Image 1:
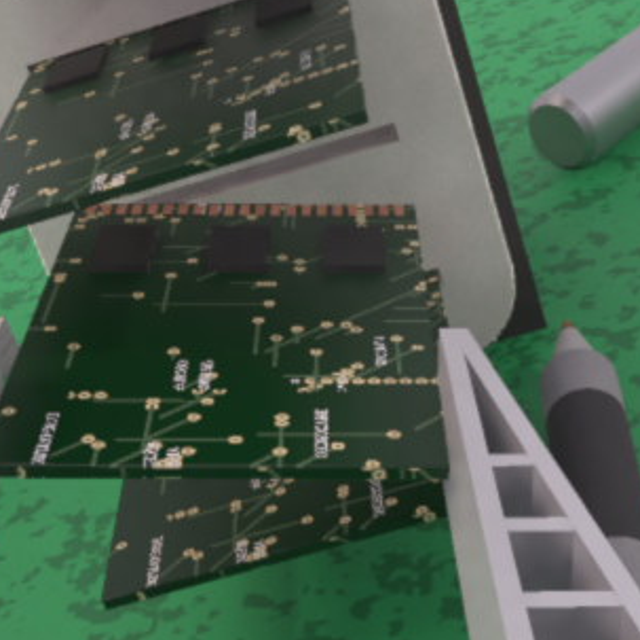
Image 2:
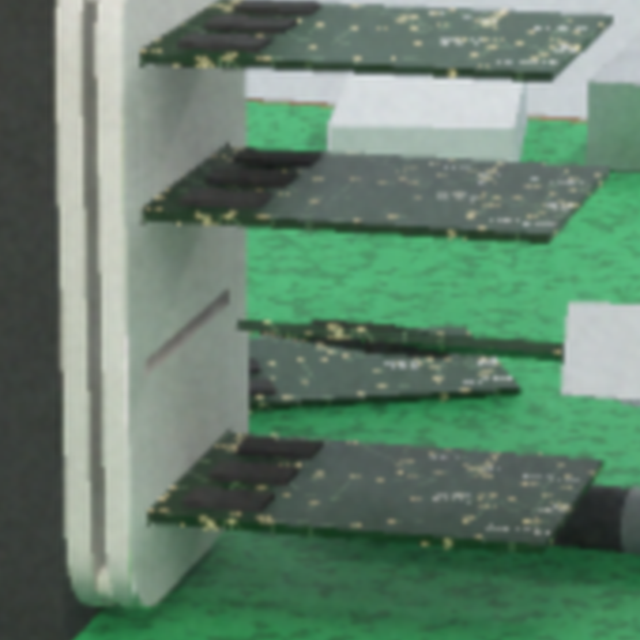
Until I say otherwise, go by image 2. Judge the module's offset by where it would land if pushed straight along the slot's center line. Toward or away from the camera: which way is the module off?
Away from the camera
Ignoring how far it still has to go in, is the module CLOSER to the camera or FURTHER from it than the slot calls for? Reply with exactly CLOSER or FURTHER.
FURTHER
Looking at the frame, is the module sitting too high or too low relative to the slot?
Too high
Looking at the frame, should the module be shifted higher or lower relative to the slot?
Lower
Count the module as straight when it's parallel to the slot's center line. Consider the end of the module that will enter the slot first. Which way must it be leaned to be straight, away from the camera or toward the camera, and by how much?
Toward the camera, 2°
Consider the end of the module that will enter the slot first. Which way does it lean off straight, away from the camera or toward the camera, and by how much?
Away from the camera, 2°
